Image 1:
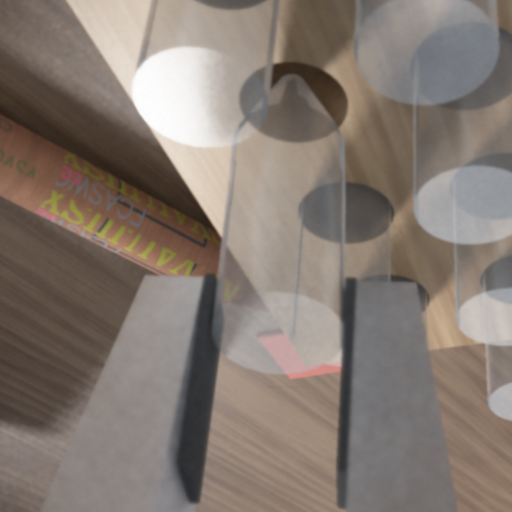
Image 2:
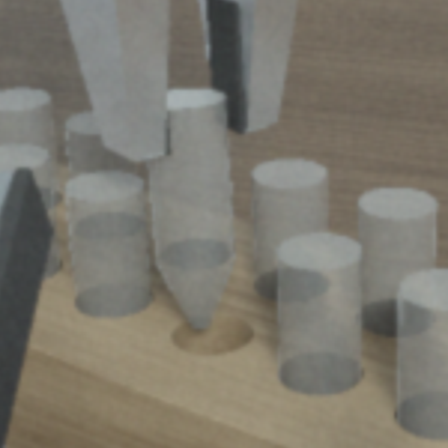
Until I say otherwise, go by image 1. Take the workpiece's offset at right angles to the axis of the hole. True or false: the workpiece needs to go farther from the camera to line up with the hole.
True
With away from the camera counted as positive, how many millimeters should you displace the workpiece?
4.2 mm
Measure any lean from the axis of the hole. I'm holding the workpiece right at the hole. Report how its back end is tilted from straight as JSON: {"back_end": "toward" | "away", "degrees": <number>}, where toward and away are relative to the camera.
{"back_end": "toward", "degrees": 6}
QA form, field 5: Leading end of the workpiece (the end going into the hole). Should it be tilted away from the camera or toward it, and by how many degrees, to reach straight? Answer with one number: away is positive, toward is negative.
-6°
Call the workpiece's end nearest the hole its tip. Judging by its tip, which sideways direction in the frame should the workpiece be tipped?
Right
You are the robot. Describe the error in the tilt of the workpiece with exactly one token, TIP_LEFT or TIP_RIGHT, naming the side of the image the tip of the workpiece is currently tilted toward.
TIP_LEFT
